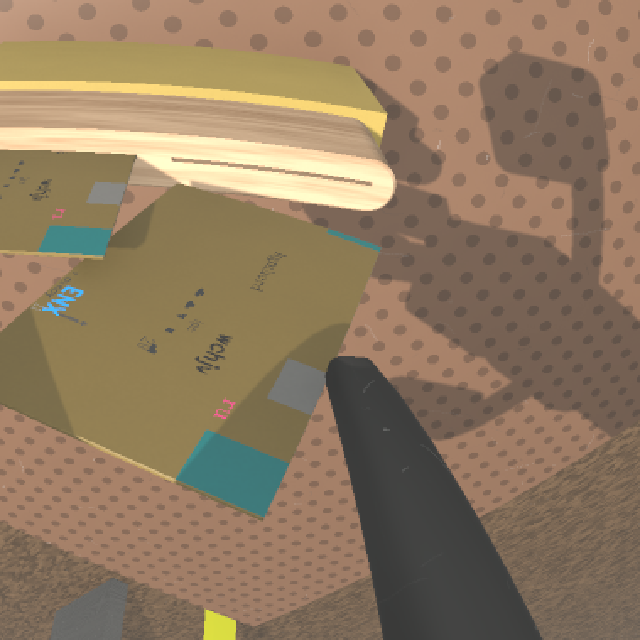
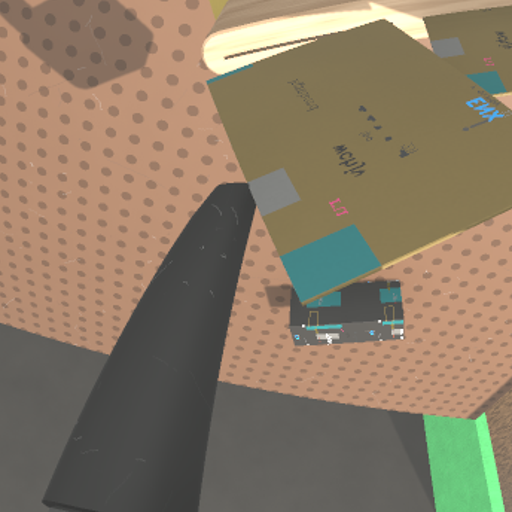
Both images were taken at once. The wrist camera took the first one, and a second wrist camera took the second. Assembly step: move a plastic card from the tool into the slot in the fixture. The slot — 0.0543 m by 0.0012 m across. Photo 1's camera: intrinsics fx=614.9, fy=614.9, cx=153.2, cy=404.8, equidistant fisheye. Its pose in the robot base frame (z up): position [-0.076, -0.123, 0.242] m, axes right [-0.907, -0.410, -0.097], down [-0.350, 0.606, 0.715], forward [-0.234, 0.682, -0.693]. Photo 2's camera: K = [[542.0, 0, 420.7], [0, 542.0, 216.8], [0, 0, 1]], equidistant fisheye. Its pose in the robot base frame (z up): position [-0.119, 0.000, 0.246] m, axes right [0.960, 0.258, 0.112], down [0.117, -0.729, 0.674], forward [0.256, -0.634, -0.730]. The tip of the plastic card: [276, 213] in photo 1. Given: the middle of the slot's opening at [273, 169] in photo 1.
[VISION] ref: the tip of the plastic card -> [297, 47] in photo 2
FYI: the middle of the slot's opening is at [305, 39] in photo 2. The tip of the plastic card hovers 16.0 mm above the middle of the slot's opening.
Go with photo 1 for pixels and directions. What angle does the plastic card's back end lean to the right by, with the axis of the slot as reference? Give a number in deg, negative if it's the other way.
-21
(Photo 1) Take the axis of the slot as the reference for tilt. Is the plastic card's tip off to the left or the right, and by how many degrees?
The right, 21°
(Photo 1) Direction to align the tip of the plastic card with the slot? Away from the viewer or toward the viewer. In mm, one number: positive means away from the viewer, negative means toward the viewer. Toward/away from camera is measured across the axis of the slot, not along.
-4.6
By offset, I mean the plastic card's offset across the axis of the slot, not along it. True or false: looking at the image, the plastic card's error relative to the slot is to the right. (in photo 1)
False
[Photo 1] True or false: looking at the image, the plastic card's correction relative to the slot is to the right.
True
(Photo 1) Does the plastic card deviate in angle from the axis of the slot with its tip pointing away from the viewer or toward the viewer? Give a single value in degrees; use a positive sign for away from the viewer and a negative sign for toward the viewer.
7
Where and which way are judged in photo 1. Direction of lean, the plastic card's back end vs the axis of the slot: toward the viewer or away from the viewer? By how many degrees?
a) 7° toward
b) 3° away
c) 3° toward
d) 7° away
a
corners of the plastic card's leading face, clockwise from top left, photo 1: [182, 183], [375, 244], [374, 248], [182, 186]
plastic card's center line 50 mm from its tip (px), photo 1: [193, 315]
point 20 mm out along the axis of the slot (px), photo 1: [279, 203]
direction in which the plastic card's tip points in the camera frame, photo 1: [0.46, -0.62, 0.64]
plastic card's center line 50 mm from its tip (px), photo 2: [367, 128]
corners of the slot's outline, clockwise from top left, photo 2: [226, 55], [388, 22], [389, 26], [227, 59]
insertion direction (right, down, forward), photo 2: [-0.11, -0.67, 0.73]
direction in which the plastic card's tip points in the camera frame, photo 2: [-0.47, -0.58, 0.67]
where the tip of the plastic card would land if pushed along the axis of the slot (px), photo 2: [301, 26]
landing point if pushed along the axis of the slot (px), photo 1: [272, 185]
